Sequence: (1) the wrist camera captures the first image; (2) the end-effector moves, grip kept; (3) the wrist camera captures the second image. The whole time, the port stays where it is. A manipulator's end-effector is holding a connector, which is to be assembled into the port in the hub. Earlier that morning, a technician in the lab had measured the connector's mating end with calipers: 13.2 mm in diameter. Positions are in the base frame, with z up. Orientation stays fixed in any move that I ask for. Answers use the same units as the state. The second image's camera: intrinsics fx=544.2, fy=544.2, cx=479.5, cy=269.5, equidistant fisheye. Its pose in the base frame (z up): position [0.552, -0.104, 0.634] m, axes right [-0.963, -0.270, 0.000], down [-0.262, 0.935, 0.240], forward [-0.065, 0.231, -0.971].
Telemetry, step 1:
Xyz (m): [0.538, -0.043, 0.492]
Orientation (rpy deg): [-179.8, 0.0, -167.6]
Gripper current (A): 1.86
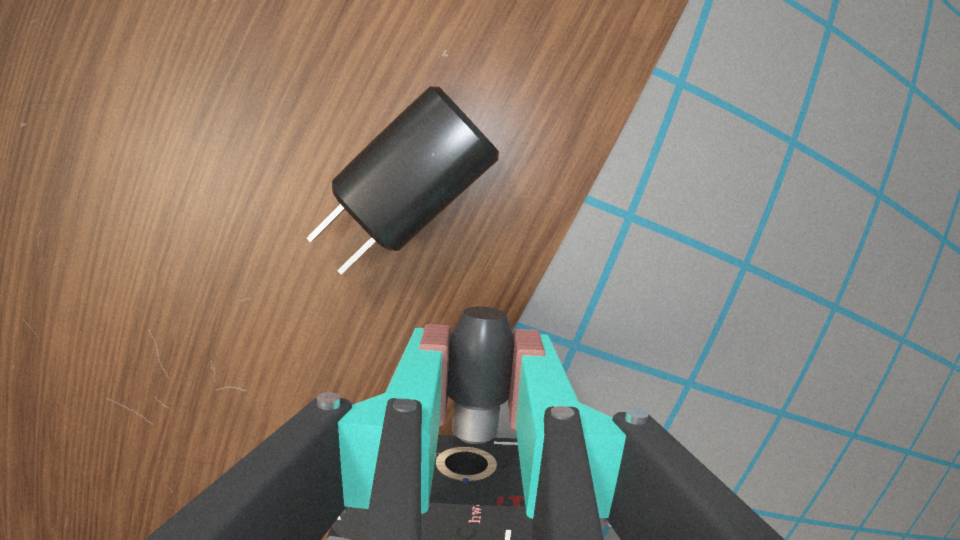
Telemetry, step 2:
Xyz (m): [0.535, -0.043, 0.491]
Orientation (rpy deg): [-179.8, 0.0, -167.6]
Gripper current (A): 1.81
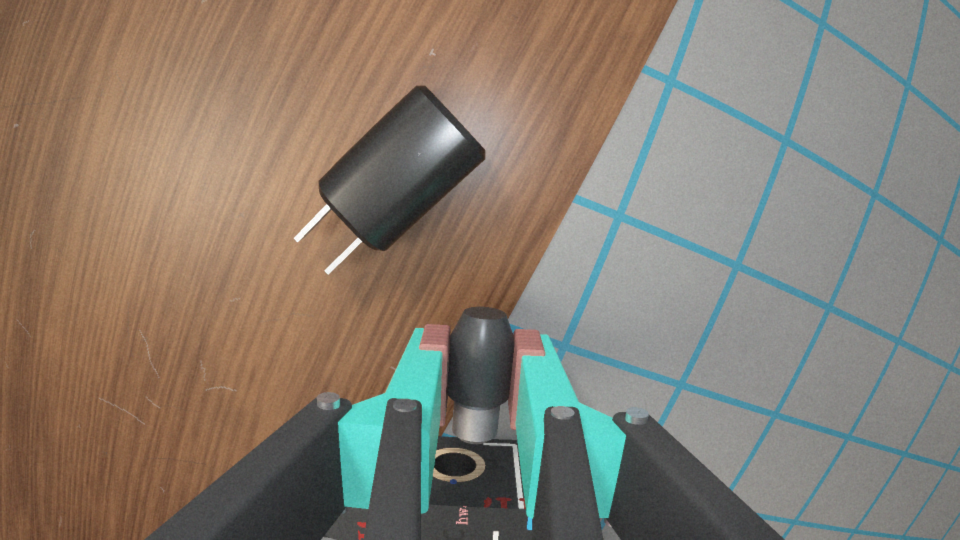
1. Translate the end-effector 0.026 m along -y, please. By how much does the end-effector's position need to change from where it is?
[0.000, -0.026, 0.000]

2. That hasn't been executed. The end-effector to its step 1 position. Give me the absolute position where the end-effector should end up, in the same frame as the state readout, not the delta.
[0.538, -0.043, 0.492]

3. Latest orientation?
[-179.8, 0.0, -167.6]
